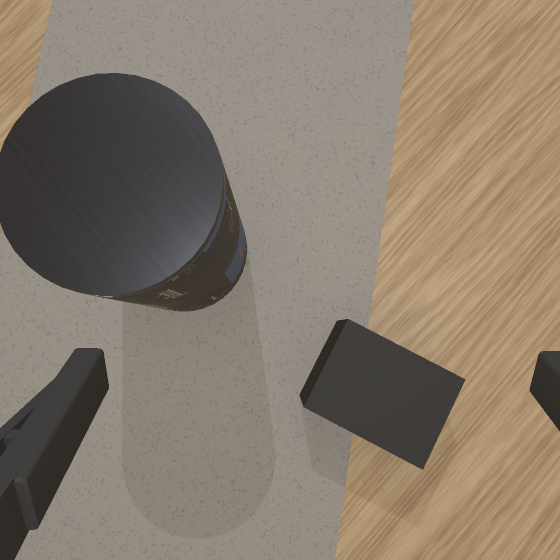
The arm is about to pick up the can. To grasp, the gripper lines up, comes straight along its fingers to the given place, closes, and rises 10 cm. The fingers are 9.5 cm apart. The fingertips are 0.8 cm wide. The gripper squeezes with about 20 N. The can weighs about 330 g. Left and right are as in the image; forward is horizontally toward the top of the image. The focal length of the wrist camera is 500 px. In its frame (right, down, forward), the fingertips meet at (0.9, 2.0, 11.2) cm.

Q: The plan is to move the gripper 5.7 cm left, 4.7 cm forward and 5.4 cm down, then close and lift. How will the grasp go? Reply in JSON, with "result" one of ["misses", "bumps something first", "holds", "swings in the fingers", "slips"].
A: {"result": "holds"}
